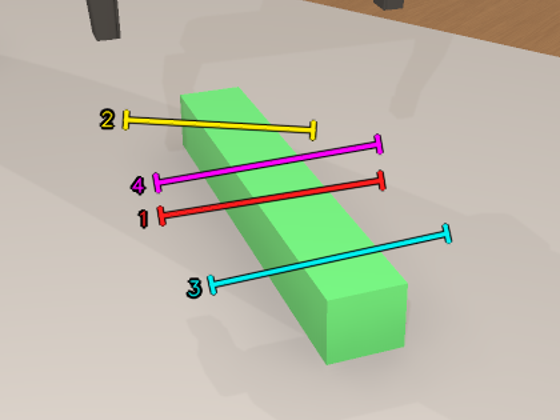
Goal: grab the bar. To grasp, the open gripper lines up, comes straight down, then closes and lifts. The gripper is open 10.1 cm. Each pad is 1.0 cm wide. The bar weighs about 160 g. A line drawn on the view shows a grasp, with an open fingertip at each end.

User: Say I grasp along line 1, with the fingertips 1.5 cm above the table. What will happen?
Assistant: It's held firmly, and lifts cleanly.
